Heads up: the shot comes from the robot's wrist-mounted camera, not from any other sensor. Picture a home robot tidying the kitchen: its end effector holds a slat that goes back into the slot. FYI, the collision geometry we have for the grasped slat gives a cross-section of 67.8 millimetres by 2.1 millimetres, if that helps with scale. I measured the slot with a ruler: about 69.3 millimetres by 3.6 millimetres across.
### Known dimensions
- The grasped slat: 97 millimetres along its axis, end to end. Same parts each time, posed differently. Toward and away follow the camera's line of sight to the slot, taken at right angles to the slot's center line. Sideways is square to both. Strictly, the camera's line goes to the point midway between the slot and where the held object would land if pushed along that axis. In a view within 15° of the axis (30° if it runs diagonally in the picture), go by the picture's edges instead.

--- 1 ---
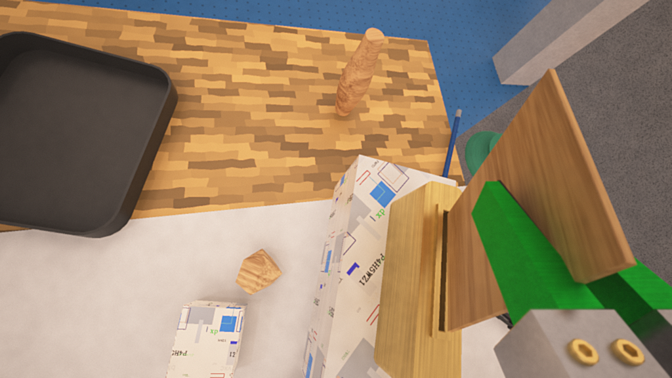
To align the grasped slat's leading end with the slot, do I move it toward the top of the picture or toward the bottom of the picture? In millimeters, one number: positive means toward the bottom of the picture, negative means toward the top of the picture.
0
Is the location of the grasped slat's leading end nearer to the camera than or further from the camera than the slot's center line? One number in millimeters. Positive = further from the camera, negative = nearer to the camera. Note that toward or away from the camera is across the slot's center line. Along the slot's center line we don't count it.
-3
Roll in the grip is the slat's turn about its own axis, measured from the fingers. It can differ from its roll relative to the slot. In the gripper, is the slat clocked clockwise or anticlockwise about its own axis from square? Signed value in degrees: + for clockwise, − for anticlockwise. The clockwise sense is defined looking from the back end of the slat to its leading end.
+14

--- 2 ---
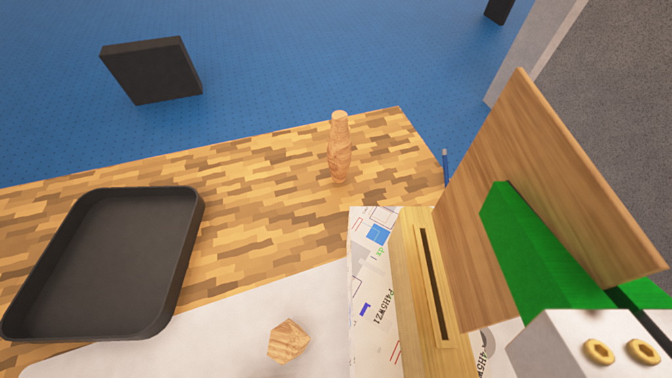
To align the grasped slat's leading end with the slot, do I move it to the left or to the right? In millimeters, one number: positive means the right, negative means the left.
0
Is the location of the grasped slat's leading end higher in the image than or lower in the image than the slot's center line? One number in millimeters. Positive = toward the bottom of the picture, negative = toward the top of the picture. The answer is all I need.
+1
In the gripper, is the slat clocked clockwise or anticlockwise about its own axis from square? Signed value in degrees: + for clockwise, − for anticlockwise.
0

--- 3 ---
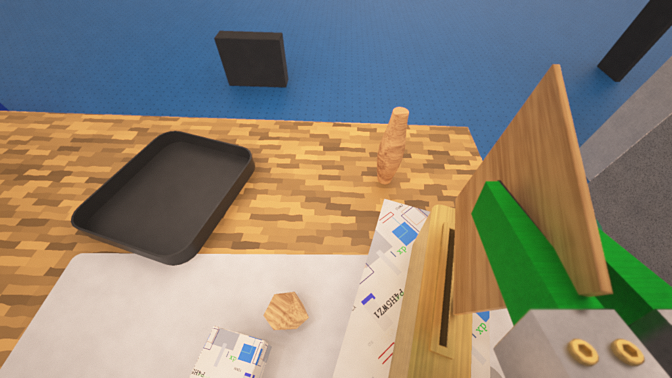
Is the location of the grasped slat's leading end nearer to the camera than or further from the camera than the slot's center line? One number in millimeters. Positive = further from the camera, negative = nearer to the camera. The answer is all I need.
+13
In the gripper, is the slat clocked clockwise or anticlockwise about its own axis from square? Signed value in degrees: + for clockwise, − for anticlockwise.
+13
